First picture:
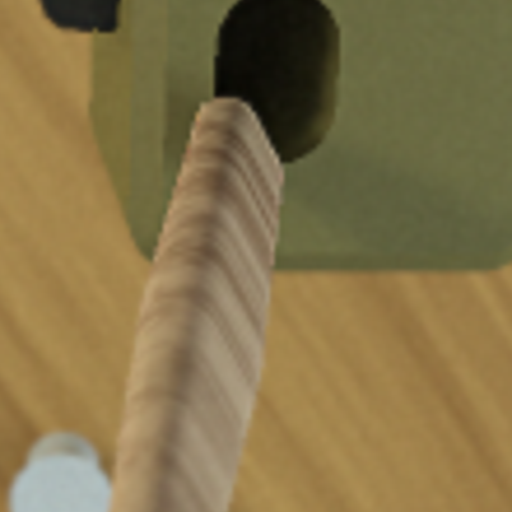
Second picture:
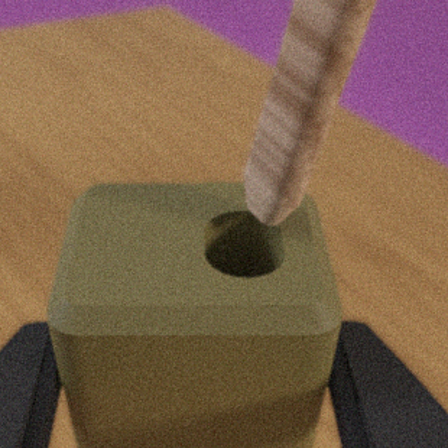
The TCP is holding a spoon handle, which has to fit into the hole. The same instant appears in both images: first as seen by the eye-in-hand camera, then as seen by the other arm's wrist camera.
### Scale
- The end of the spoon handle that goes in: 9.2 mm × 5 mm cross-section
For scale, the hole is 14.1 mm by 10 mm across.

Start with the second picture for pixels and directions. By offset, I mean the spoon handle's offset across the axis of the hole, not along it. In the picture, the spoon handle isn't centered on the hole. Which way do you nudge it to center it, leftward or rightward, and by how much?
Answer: Leftward, 2.2 mm

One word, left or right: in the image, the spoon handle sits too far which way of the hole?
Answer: right

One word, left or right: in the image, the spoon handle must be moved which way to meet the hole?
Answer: left

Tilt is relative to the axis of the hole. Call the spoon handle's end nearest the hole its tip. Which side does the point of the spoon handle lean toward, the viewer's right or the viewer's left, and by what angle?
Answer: The viewer's left, 12°

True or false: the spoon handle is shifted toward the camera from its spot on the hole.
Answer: False

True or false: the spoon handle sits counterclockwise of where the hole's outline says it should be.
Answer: True.
